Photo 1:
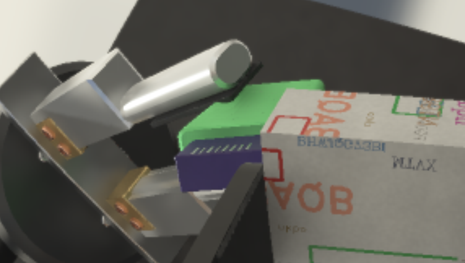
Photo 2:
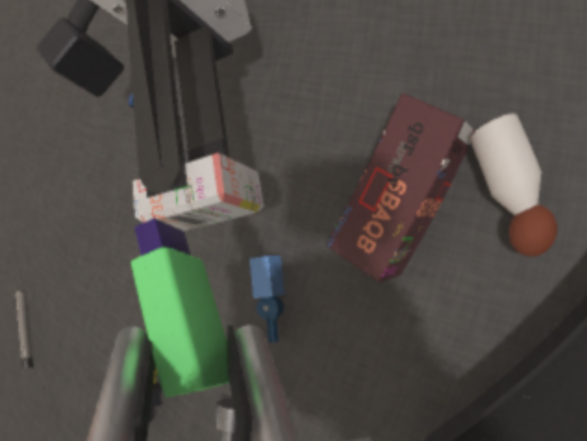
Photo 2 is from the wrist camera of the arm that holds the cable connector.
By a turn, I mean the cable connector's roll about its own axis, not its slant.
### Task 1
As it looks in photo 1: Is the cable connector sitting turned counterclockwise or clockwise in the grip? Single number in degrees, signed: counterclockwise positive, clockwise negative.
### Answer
-28.6
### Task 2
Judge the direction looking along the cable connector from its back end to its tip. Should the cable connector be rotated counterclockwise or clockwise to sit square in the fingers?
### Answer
Clockwise
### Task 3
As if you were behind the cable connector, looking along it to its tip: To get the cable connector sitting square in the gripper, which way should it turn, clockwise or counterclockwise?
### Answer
Clockwise
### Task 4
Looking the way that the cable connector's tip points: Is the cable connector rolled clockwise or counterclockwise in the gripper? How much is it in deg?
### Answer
28.6 deg counterclockwise
